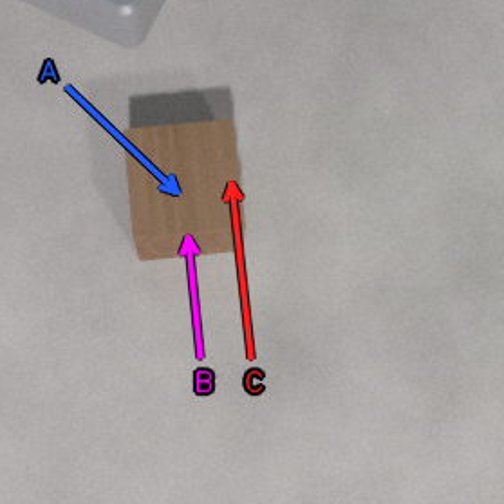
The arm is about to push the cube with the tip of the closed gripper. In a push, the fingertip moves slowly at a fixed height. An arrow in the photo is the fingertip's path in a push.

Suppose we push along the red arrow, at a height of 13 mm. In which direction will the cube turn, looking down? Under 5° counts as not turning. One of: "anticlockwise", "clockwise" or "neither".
anticlockwise
